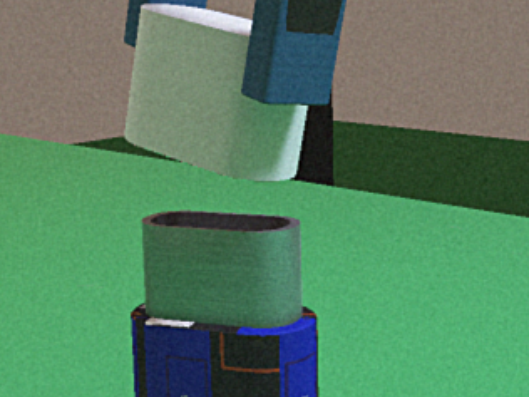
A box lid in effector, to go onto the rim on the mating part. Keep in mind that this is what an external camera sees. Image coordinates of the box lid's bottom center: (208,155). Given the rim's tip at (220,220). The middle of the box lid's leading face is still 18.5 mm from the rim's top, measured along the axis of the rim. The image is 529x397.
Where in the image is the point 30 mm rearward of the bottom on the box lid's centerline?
(225,38)
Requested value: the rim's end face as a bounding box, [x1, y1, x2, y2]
[142, 210, 300, 232]
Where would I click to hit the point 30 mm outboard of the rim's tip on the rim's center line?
(216,106)
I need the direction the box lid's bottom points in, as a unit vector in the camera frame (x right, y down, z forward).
[-0.16, 0.95, 0.25]
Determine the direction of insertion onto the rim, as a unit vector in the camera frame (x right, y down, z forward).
[0.02, 0.98, 0.19]
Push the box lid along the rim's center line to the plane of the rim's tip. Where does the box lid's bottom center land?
(210,226)
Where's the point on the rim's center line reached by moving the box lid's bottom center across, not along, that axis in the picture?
(217,151)
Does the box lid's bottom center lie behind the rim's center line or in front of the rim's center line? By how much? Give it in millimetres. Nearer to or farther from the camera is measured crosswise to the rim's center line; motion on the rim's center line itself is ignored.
In front, 6 mm
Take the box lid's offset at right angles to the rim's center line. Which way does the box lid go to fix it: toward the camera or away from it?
Away from the camera, 6 mm.
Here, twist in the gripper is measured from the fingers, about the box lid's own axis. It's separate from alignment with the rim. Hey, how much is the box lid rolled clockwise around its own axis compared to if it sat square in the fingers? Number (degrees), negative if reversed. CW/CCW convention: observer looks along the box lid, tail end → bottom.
-19.0
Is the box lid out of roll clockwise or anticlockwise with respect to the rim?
Clockwise
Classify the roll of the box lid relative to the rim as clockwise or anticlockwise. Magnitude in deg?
Clockwise, 16.1°
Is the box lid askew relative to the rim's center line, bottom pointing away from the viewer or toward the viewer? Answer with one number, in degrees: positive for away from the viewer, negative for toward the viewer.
4.5
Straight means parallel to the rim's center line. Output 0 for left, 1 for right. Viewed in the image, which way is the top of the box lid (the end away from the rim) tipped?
1
